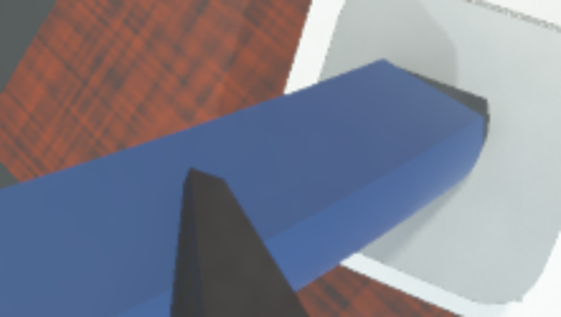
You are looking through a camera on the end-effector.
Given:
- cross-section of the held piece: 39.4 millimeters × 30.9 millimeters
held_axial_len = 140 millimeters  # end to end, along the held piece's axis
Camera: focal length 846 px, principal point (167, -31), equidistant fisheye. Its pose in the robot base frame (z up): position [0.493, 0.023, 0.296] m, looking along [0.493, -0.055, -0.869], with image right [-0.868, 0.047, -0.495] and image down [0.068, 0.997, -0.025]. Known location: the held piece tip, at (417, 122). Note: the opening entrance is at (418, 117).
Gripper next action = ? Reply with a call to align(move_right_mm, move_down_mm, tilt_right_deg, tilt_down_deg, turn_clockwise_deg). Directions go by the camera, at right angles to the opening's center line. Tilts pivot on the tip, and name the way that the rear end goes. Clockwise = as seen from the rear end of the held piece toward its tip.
align(-1.3, -0.2, 16, -7, -7)
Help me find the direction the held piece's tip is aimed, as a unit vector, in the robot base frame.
[-0.28, -0.11, -0.95]
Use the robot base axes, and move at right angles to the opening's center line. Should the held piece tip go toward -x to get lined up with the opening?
No
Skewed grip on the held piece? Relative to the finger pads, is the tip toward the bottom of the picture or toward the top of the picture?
Up
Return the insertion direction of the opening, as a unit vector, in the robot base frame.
[0.00, 0.00, -1.00]
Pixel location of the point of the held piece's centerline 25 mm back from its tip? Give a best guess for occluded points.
(367, 148)
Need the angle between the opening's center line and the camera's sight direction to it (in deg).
15
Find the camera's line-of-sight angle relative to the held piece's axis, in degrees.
33
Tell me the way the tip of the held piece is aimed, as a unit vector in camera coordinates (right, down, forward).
[0.71, -0.11, 0.70]
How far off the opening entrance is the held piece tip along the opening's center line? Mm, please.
Can't tell exactly at this size: roughly 0 to 23 mm. A closer look would help.
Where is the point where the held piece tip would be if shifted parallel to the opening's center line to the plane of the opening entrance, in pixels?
(423, 118)
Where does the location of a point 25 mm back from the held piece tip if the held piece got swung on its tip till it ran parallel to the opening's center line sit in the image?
(394, 137)
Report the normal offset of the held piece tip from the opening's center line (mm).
1.4
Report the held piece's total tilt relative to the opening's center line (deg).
17
